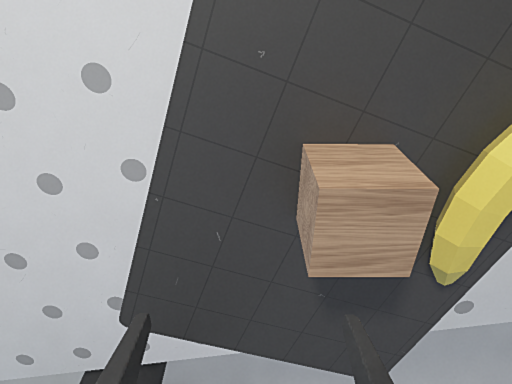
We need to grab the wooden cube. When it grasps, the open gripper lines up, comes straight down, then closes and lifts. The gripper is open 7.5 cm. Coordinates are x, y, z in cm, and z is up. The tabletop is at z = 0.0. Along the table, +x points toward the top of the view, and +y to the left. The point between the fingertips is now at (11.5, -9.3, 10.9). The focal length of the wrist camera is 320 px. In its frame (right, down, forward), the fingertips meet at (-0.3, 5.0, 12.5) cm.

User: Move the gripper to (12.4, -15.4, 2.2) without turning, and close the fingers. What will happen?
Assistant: It's held firmly, and lifts cleanly.

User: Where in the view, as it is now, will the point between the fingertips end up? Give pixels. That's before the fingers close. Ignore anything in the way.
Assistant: (349, 189)

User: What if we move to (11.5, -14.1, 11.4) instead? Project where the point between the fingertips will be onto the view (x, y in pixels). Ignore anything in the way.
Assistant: (375, 331)

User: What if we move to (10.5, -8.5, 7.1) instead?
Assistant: (233, 271)

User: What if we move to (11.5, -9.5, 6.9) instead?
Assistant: (252, 252)

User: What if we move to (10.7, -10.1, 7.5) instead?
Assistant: (265, 273)
